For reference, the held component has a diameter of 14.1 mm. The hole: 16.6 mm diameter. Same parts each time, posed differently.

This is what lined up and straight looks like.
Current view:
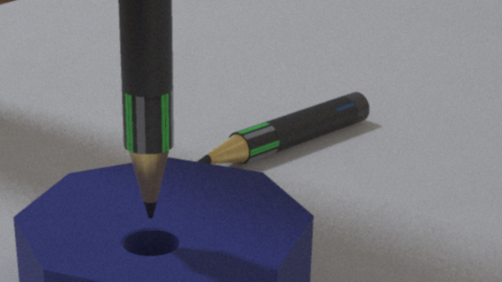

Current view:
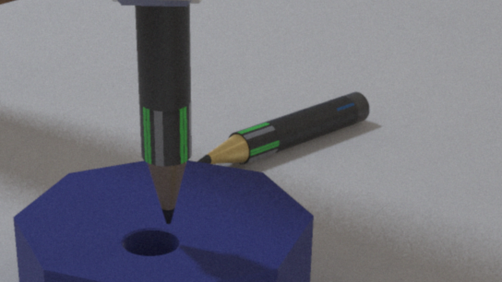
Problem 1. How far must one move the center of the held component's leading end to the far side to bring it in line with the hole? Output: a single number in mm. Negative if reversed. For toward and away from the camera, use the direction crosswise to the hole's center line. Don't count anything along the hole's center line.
+0.5

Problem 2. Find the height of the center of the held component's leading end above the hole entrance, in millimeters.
6.3 mm

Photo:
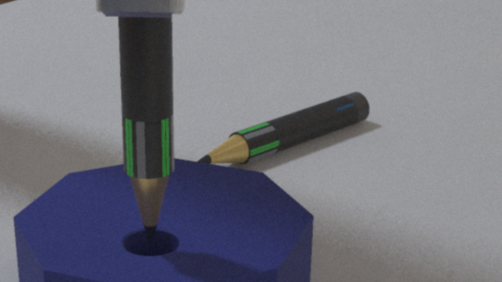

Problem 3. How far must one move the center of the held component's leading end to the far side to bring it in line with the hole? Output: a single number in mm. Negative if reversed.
+3.8

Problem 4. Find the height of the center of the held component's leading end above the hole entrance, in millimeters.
2.3 mm

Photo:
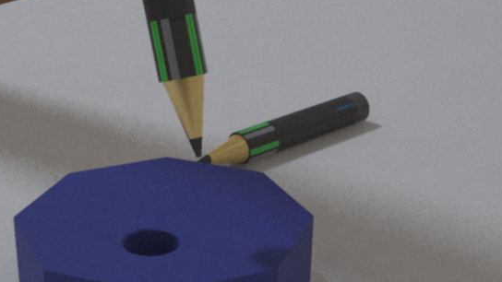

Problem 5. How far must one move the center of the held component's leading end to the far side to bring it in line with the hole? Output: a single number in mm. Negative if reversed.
-1.1

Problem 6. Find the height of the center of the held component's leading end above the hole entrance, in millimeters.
26.3 mm

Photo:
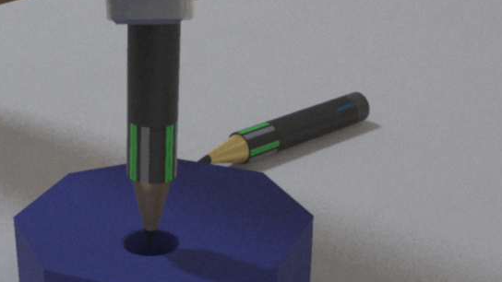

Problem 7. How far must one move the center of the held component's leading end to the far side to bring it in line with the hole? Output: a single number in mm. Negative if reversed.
+2.2

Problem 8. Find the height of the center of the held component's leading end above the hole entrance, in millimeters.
0.2 mm

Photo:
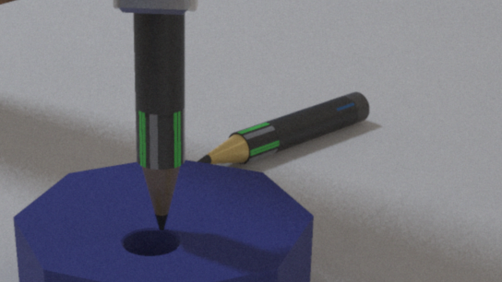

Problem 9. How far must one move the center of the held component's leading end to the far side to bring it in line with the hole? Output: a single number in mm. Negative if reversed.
-7.3

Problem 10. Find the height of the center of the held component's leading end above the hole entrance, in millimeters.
0.2 mm

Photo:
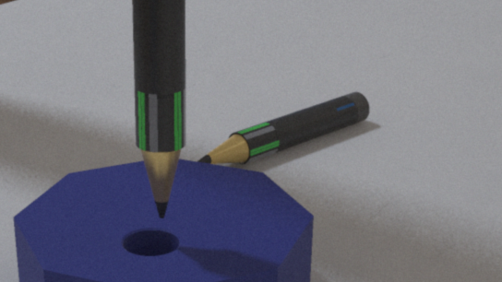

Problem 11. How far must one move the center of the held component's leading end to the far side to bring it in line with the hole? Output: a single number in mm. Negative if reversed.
+0.5

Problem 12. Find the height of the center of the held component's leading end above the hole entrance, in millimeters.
8.0 mm

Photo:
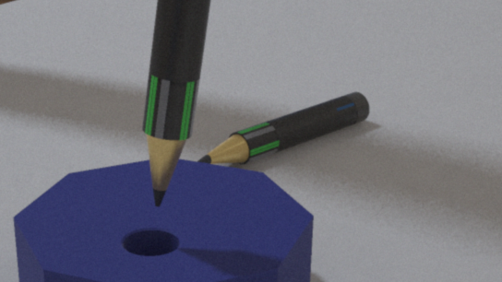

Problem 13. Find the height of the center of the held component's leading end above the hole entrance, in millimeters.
11.6 mm
